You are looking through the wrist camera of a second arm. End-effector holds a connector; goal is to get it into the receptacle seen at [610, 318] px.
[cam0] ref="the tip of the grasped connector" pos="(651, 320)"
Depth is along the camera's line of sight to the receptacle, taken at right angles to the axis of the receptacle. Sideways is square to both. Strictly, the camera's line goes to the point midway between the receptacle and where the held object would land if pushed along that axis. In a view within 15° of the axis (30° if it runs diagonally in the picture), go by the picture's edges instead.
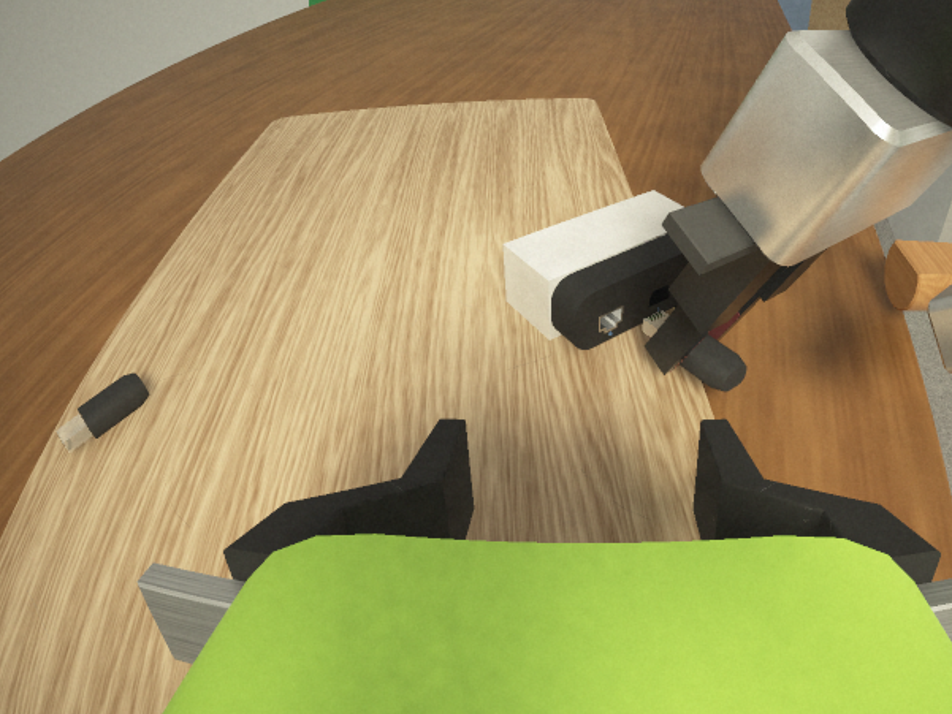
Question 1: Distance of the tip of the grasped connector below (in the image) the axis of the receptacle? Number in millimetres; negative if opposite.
-10.5
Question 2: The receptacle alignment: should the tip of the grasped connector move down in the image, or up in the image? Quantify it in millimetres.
Down, 10.5 mm
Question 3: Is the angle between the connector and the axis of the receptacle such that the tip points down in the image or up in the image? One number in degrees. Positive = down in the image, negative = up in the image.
2
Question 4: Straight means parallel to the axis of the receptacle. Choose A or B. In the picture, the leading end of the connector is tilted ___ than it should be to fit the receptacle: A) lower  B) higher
A
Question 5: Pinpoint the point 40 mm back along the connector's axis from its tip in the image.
(717, 366)
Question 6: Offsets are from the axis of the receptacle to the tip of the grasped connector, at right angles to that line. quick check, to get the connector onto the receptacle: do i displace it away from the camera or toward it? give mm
toward the camera, 6.2 mm
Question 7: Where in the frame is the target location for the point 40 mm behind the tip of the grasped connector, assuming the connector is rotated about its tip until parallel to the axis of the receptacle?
(717, 369)
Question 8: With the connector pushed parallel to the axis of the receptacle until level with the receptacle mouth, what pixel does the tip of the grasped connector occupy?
(631, 305)
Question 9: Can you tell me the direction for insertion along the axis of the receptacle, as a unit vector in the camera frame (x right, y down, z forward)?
[-0.62, -0.48, 0.62]
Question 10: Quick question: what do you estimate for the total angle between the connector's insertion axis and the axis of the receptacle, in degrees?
2°
